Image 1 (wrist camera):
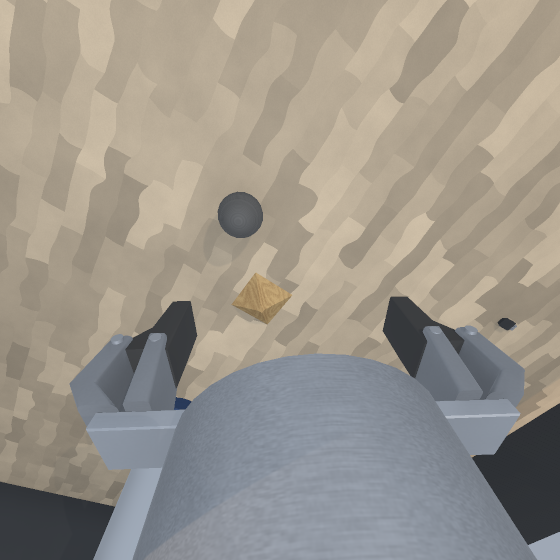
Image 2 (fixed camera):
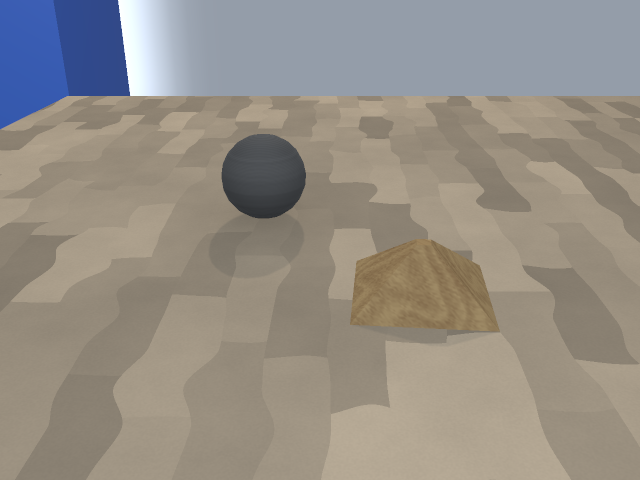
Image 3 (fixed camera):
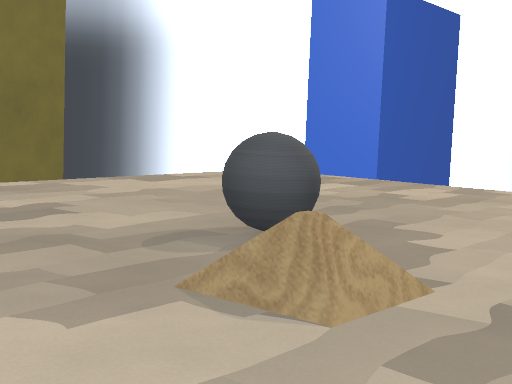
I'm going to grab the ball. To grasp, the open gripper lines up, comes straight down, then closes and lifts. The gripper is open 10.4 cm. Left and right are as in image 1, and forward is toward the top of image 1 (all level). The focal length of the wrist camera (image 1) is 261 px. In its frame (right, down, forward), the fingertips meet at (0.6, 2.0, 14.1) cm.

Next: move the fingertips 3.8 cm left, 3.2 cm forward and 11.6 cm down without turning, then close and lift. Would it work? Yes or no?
Yes

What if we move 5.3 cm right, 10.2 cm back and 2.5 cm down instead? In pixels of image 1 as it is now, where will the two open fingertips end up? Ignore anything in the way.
(287, 403) and (414, 398)

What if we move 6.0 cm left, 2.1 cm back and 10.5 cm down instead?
(160, 271) and (273, 269)

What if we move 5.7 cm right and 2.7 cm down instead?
(295, 292) and (456, 288)

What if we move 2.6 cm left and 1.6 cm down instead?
(155, 304) and (332, 300)
